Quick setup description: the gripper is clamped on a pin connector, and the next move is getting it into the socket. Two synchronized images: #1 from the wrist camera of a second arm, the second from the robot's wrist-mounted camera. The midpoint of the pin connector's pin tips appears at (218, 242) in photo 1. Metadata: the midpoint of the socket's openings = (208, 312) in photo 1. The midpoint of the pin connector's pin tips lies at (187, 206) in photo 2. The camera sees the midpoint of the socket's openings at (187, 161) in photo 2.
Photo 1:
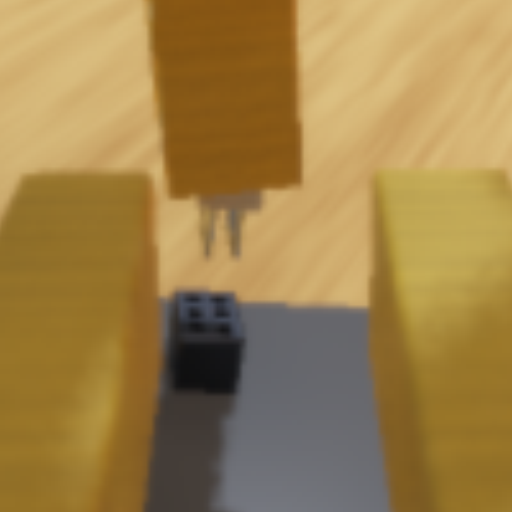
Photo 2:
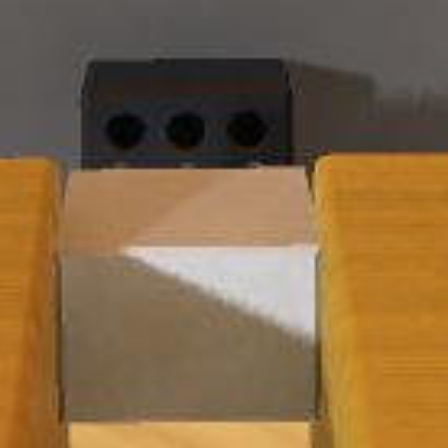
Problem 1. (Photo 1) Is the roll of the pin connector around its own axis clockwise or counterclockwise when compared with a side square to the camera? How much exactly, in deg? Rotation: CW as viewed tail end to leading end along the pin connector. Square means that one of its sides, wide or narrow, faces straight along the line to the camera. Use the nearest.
Unclear from this view: probably between 21° clockwise and 15° counterclockwise. I'd look again from closer, or from another side.

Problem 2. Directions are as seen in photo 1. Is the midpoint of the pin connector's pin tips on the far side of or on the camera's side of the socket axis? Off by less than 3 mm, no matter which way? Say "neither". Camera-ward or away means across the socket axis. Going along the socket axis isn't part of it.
neither
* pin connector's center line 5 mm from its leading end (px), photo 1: (222, 208)
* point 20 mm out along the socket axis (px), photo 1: (225, 177)
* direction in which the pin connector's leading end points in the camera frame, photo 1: [-0.12, 0.88, 0.45]
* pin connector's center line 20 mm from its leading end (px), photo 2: (188, 321)
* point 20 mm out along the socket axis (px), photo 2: (188, 258)
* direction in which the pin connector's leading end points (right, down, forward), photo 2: [0.00, -0.26, 0.97]
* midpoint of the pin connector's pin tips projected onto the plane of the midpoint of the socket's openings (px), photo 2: (187, 159)
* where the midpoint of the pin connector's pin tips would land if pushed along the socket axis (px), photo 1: (209, 312)

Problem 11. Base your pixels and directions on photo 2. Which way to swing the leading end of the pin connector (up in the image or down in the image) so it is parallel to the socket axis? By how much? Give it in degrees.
0°
